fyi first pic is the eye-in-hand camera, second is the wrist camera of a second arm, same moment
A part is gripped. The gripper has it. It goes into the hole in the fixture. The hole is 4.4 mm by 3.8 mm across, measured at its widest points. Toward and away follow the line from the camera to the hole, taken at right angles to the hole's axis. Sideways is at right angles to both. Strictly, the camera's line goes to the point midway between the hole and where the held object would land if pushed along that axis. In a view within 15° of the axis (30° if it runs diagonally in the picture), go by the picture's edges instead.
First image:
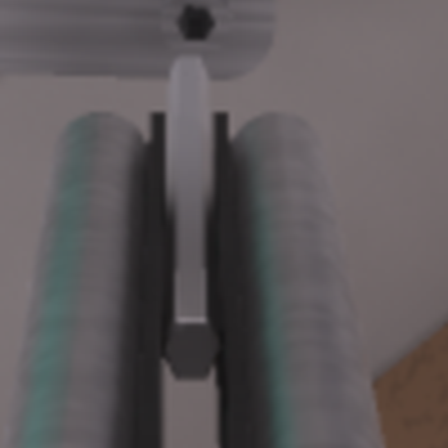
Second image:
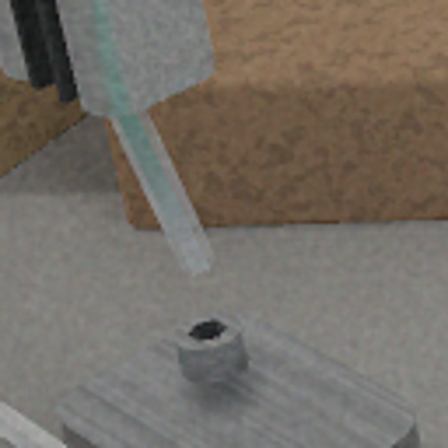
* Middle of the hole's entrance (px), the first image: (195, 23)
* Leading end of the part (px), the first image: (188, 72)
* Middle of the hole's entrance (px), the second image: (207, 330)
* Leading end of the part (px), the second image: (199, 265)
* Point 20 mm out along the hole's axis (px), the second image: (173, 176)
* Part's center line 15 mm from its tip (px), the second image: (150, 161)
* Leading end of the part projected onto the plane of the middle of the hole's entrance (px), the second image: (214, 331)
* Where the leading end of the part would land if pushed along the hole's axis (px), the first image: (187, 26)

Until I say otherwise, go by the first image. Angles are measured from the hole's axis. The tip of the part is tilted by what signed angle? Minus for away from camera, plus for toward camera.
-12°

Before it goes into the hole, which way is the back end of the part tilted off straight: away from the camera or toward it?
The back end is tilted 12° toward the camera.

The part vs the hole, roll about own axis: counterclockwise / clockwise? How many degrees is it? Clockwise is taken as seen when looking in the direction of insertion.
Unclear from this view: probably between 8° clockwise and 22° counterclockwise. I'd look again from closer, or from another side.

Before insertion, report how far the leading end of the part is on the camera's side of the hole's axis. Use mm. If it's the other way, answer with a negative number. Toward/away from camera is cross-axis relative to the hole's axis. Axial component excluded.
-0.3

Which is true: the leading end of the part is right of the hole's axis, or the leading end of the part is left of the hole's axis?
Left
